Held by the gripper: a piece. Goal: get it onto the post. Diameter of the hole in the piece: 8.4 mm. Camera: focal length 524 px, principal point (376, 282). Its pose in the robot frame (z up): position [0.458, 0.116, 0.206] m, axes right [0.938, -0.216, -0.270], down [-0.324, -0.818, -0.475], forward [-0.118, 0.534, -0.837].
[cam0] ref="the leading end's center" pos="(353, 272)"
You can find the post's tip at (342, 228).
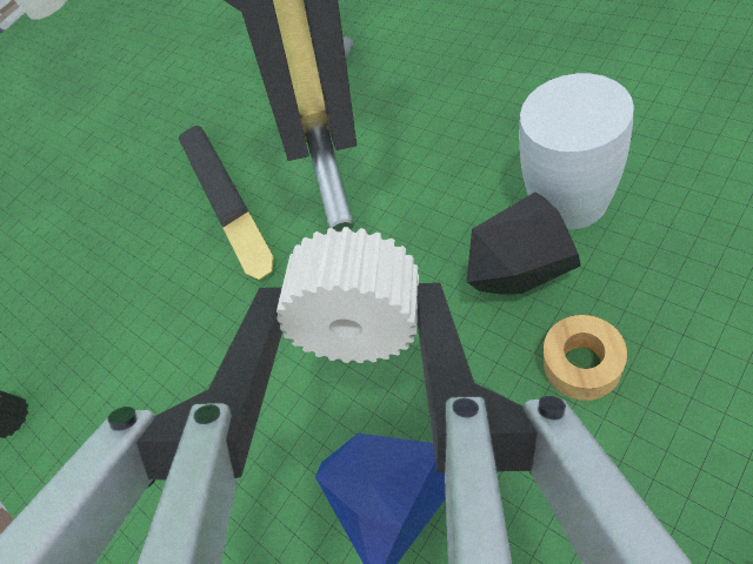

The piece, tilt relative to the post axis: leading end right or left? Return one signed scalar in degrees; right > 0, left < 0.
18

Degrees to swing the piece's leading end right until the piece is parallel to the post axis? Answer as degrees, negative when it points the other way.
-18

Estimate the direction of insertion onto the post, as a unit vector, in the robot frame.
[0.00, 0.99, 0.14]

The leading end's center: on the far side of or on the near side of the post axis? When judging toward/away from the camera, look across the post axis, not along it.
Near side

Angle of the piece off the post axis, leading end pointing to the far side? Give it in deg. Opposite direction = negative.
15

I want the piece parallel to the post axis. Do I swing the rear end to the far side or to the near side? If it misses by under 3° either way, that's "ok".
Far side

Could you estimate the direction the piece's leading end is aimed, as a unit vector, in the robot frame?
[0.26, 0.95, -0.16]

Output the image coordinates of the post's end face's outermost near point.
(340, 222)

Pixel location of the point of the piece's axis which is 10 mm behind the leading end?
(349, 302)

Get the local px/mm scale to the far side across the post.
1.8

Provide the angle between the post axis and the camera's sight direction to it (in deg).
59

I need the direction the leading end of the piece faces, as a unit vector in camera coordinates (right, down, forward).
[0.08, -0.79, 0.61]

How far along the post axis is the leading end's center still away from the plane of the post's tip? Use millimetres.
16 mm

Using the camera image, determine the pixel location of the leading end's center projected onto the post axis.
(355, 276)

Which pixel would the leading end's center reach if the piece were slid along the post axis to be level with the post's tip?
(340, 223)
